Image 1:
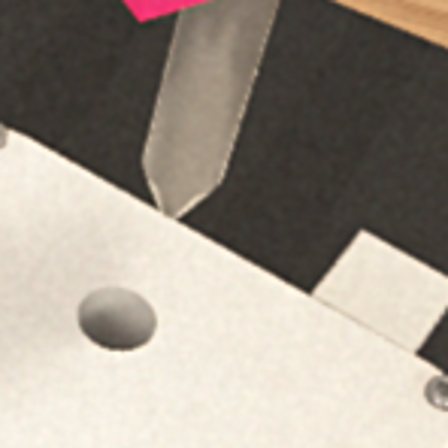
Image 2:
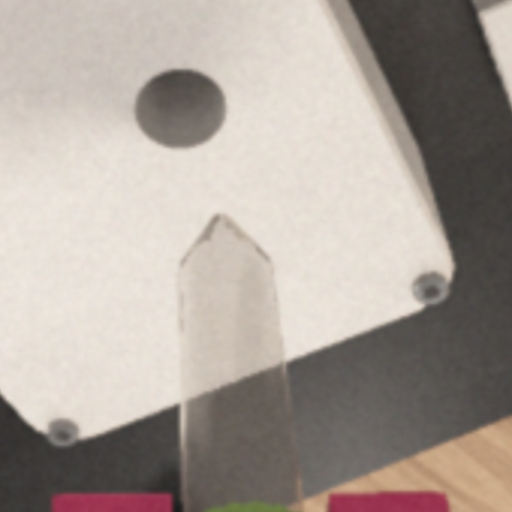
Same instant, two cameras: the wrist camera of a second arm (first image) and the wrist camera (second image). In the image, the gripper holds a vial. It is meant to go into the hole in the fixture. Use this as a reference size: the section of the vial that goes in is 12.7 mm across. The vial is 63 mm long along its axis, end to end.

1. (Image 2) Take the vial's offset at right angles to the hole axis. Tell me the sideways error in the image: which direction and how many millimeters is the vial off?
Right, 4.9 mm
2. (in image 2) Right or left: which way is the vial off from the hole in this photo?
It's off to the right.
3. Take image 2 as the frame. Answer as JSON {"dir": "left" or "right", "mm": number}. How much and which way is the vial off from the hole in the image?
{"dir": "right", "mm": 4.9}
